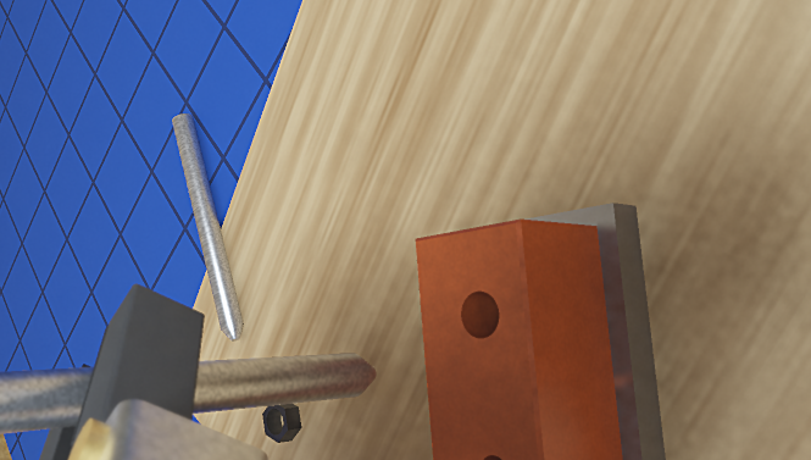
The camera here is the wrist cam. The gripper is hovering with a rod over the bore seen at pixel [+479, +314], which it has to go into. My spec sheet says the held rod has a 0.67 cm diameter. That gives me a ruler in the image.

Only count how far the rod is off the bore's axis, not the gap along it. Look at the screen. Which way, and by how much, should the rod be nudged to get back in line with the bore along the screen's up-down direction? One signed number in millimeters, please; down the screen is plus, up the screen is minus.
-8.4 mm
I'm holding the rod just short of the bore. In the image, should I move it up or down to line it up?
up
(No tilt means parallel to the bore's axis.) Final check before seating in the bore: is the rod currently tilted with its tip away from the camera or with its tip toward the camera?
It is tilted with its tip 2° away from the camera.
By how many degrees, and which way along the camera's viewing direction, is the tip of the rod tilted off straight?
2° away from the camera
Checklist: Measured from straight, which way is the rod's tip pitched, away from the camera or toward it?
The tip is pitched 2° away from the camera.
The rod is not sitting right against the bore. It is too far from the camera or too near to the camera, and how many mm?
Too far from the camera, by 5.2 mm.
